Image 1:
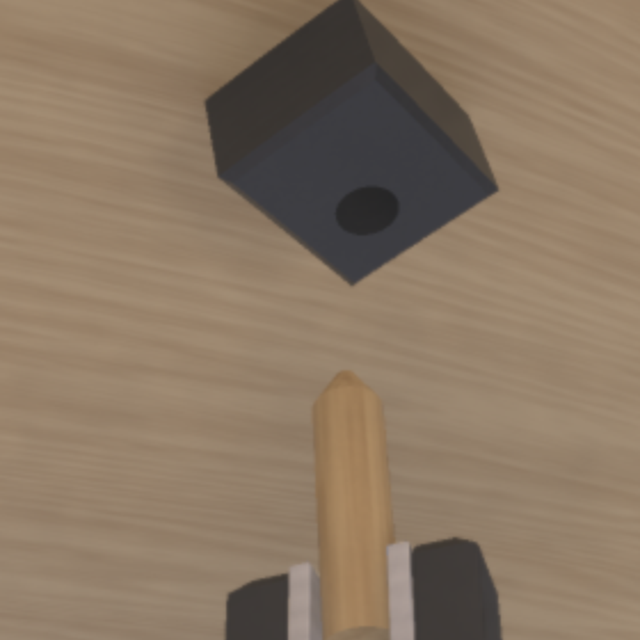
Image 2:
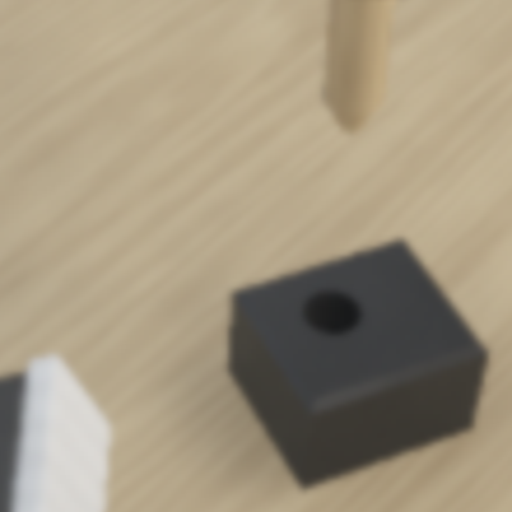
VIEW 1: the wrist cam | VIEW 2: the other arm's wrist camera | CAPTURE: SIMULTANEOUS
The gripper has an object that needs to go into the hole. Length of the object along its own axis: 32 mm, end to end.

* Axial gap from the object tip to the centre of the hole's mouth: 25.0 mm
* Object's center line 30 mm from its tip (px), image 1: (361, 622)
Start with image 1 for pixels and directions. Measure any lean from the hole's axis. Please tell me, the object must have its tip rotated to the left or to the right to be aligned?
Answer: To the left.
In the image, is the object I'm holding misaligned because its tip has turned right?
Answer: Yes
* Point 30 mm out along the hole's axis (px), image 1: (420, 396)
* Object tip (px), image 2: (350, 129)
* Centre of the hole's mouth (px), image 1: (367, 211)
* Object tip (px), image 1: (345, 376)
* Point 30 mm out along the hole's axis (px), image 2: (353, 136)
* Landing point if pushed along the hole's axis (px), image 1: (309, 224)
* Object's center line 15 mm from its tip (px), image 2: (359, 20)
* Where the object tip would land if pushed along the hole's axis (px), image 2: (333, 273)
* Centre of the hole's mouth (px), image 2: (332, 312)
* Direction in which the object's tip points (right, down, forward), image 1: [-0.04, -0.87, 0.49]
